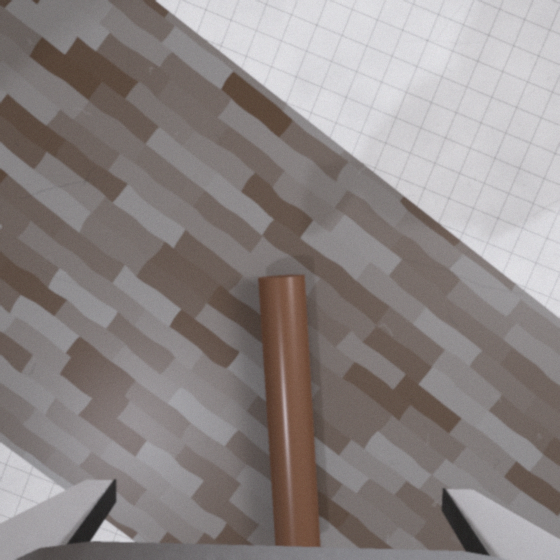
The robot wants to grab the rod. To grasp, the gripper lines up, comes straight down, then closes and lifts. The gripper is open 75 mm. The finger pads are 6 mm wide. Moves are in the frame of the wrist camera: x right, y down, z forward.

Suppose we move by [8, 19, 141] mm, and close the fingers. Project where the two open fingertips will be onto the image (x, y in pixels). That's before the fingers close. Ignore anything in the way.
[221, 411] and [367, 414]

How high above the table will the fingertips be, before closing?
5 mm

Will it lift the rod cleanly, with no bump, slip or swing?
Yes

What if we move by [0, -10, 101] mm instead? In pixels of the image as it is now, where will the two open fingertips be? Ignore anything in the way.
[193, 368] and [365, 372]
